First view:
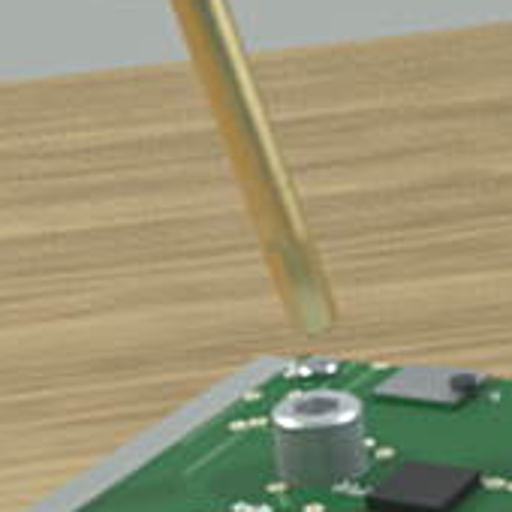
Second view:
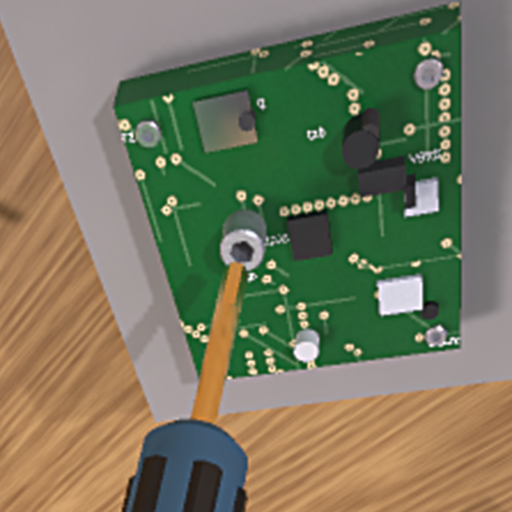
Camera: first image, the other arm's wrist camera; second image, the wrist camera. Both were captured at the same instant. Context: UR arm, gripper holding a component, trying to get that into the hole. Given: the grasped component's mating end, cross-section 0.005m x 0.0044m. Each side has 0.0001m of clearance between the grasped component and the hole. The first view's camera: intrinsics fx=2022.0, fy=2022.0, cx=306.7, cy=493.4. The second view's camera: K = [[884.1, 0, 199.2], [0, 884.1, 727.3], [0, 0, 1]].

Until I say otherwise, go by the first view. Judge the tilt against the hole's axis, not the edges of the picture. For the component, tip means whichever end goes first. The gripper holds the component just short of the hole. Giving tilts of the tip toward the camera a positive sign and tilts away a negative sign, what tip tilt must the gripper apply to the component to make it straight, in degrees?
+5°
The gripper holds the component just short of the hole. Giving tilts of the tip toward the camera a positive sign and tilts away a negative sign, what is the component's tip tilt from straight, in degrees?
-5°
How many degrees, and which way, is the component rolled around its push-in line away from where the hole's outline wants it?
17° clockwise.
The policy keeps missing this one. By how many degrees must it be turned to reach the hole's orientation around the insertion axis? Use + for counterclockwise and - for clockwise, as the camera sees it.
17°
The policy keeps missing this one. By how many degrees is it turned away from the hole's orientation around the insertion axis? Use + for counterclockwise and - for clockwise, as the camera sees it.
-17°
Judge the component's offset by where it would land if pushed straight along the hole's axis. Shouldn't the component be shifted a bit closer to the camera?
Yes
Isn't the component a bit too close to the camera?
No
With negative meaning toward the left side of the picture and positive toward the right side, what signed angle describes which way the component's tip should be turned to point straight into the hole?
-13°
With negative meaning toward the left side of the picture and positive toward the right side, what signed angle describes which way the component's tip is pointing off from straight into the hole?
+13°
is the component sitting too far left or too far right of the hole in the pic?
too far right
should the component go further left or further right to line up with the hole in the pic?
further left
